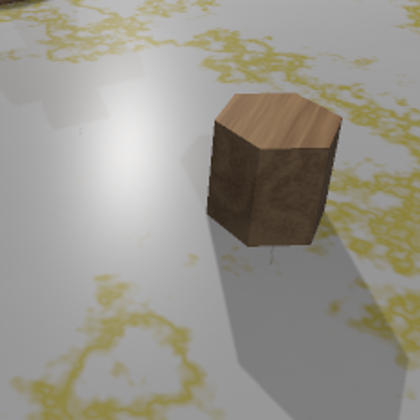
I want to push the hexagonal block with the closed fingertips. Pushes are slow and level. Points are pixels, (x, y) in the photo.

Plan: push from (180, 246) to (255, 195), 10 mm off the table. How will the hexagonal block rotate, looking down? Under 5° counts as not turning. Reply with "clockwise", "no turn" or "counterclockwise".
no turn
